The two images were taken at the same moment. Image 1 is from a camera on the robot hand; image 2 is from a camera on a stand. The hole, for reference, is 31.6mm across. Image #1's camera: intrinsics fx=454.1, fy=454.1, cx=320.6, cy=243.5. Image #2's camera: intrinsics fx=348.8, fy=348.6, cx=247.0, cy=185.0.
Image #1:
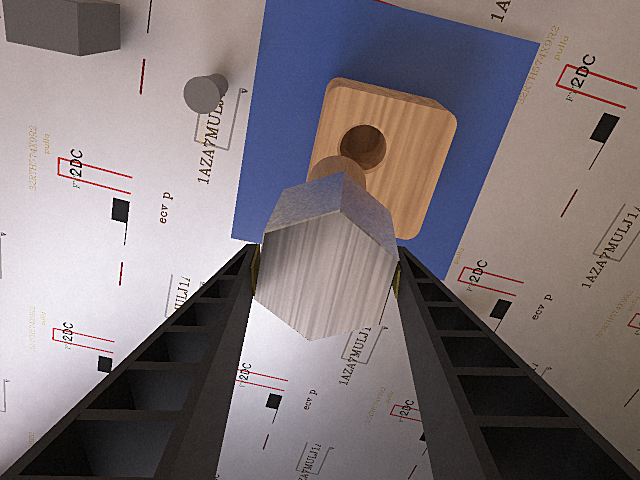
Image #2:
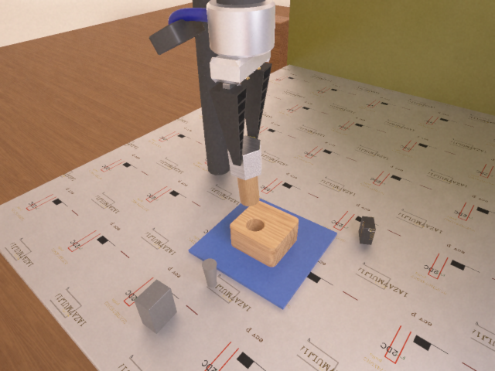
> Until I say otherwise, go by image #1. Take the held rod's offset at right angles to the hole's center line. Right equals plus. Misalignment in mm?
-19.2 mm
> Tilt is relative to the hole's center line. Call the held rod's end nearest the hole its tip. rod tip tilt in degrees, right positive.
3
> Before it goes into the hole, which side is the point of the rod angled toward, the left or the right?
It's angled toward the right.
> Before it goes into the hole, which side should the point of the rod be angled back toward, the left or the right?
It should be angled back toward the left.
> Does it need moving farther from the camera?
Yes.
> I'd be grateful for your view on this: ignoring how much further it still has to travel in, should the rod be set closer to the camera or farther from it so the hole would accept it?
farther
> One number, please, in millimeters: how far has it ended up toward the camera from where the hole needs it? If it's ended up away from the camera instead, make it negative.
+4.4 mm
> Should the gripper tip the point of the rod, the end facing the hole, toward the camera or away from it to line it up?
Toward the camera
